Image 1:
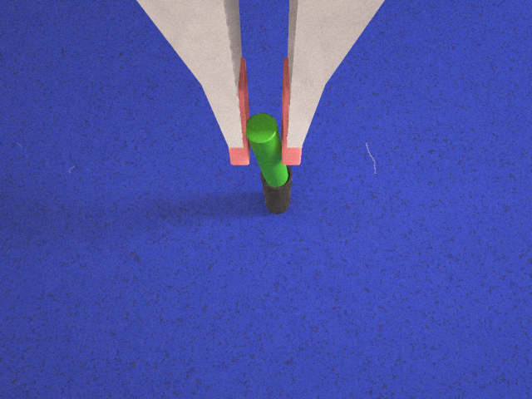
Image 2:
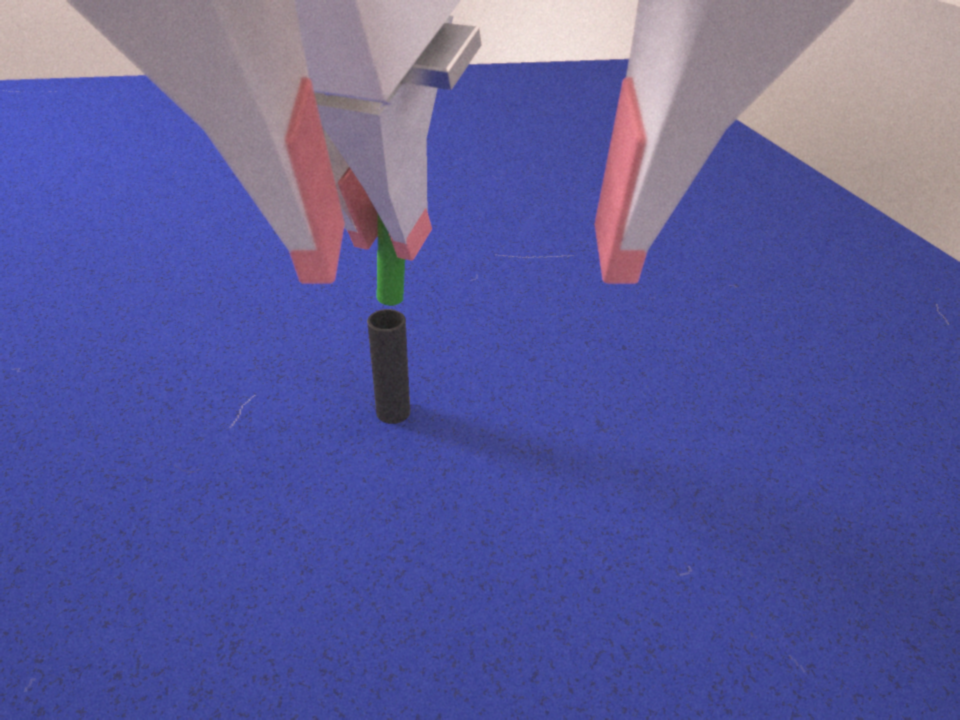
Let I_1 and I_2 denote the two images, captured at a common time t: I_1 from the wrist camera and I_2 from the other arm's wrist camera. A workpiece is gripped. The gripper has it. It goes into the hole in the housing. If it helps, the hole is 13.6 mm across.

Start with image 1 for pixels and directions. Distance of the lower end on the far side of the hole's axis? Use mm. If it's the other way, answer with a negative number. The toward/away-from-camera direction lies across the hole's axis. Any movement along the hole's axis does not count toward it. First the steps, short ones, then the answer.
Image 1: lower end at (276, 176), hole at (276, 174)
Image 2: lower end at (390, 298), hole at (386, 319)
Let g be the gap along the axis, d the offset away from image 1's camera, and s the offset to the right in image 1
s ≈ 0.0 mm
In image 1 it looks -1.1 mm out along the axis: 0.35 g + 0.94 d = -1.1
In image 2 it looks 8.5 mm out along the axis: 0.81 g - 0.5 d + 0.3 s = 8.5
Solving: g = 7.9 mm, d = -4.1 mm
=> -4.1

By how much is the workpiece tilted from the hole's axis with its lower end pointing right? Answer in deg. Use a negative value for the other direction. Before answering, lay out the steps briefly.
Lower end at (276, 176)
30 mm back along its center line: (268, 150)
If it were straight, that would be at (275, 150)
The difference has a component of 7.0 px left
At about 2.57 px/mm, that's 7.0 / 2.57 = 2.7 mm
Its top leans asin(2.7 / 30) = 5° that way, so its lower end points right
=> 5
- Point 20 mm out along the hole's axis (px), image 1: (275, 158)
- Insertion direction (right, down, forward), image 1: [0.03, 0.26, 0.97]
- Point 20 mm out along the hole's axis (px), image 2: (383, 278)
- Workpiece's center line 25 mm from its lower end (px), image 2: (391, 246)
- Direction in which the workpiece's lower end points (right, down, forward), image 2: [-0.12, 0.74, 0.66]
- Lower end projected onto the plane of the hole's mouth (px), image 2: (391, 314)
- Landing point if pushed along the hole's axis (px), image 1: (276, 181)
